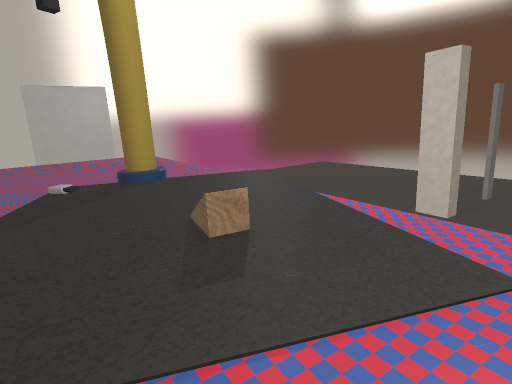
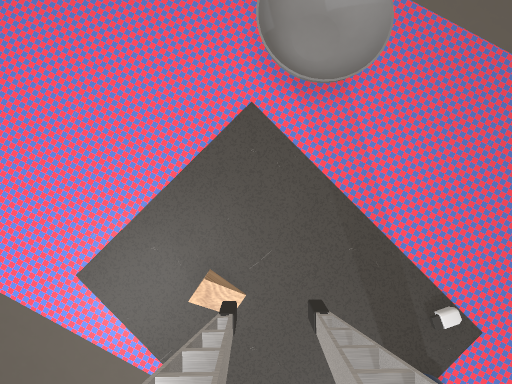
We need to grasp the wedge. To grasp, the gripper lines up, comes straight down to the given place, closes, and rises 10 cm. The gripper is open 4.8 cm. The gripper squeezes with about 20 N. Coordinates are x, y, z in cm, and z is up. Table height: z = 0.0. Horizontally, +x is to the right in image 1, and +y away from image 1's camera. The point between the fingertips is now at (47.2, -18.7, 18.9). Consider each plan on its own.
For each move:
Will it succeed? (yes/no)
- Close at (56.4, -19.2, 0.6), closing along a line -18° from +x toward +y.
no
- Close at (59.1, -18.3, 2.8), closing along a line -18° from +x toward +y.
no
